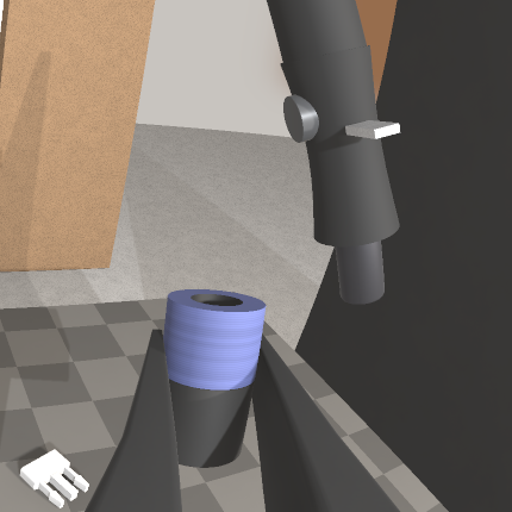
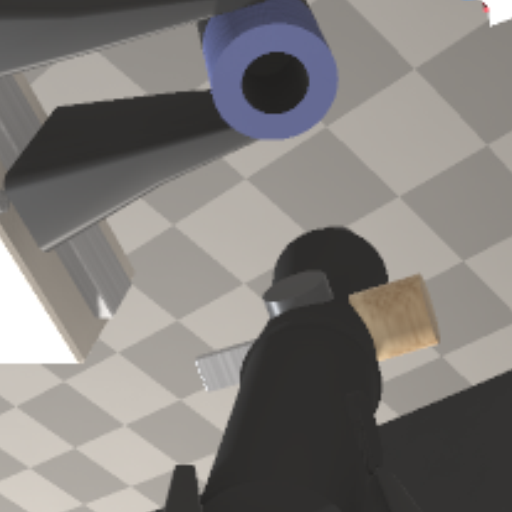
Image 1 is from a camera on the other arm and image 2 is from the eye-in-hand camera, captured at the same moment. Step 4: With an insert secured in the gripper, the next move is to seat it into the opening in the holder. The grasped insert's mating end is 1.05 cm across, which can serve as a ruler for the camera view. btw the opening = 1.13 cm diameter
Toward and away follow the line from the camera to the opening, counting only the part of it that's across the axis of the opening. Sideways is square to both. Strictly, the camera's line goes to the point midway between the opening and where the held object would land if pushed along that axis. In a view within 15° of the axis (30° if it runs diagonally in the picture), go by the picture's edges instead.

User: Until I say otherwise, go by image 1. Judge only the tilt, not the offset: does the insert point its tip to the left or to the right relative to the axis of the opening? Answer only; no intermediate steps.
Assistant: Right
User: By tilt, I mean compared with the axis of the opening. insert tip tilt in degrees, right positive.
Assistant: 14
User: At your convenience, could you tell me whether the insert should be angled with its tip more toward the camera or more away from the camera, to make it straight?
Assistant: Toward
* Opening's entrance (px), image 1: (216, 299)
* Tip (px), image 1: (362, 294)
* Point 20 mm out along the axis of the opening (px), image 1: (226, 205)
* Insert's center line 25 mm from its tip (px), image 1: (350, 185)
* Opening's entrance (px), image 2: (275, 83)
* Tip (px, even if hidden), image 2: (336, 252)
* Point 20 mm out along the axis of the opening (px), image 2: (294, 141)
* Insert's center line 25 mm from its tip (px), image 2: (326, 306)
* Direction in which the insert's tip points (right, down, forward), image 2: [0.36, -0.32, 0.88]
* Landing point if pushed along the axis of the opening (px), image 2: (333, 244)
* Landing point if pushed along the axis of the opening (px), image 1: (360, 306)
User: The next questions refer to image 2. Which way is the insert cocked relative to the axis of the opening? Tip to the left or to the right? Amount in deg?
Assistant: 9 deg right
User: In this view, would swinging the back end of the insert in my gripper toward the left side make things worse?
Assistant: Yes
